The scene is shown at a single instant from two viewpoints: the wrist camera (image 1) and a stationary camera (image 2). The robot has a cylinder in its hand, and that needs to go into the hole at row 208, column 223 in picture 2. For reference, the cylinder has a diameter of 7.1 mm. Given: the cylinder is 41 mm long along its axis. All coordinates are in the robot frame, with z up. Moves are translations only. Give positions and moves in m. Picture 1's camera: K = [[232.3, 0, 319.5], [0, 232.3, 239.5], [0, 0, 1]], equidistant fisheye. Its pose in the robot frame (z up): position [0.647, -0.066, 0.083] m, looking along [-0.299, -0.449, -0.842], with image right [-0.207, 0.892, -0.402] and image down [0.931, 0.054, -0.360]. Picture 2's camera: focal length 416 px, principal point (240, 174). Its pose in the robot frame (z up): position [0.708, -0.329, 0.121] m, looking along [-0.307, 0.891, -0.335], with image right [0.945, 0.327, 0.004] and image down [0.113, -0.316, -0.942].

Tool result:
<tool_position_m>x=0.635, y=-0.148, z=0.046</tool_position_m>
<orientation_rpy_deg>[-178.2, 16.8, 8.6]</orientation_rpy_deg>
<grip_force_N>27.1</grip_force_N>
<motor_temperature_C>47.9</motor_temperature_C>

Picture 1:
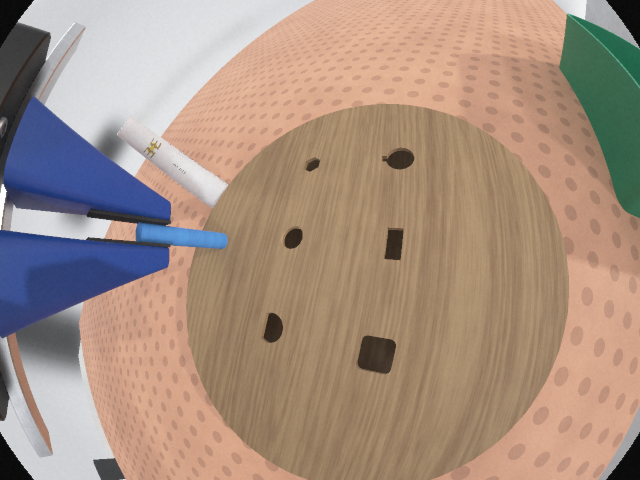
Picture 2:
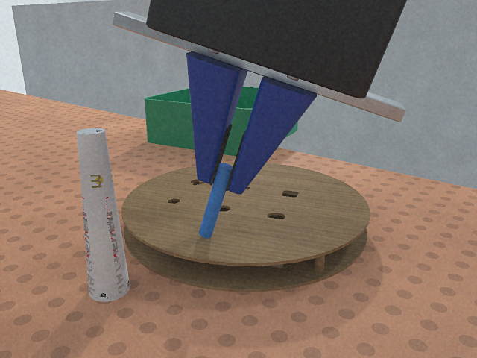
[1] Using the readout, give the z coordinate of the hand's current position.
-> 0.046 m
